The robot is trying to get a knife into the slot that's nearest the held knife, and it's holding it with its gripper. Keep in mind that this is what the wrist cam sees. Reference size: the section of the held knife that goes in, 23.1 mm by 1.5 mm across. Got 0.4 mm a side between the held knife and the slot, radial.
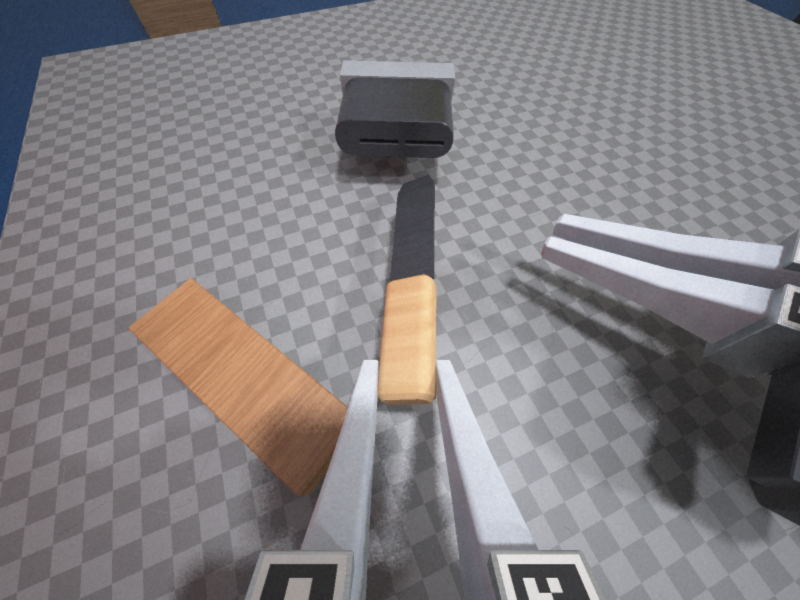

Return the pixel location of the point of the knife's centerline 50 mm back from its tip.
[413, 245]
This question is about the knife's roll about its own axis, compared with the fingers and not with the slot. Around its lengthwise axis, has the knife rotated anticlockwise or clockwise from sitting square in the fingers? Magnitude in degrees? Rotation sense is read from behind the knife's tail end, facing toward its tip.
anticlockwise, 26.2°
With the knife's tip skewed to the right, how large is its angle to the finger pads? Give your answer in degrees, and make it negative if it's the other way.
3.7
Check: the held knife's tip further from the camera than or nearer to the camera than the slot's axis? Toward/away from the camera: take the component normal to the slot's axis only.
further
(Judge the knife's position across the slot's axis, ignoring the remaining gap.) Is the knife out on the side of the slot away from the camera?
Yes
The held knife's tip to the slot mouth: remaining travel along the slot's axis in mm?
29 mm
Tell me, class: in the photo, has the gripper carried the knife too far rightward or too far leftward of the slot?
It has carried it too far leftward.
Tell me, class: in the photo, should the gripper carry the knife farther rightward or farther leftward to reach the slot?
It should carry it farther rightward.
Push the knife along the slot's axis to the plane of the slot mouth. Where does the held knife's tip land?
[416, 148]
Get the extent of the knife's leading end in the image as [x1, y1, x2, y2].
[403, 174, 429, 184]
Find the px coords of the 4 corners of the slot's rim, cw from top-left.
[405, 140], [443, 142], [443, 145], [405, 144]
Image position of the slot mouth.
[424, 143]
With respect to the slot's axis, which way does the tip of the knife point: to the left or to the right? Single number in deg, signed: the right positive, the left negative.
1.1
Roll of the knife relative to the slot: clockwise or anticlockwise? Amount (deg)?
anticlockwise, 26.3°
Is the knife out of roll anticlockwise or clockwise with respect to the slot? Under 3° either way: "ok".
anticlockwise
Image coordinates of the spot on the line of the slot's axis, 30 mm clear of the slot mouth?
[424, 175]
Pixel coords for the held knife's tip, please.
[416, 179]
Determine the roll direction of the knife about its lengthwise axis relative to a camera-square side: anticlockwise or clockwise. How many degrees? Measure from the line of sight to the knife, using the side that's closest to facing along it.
anticlockwise, 25.0°
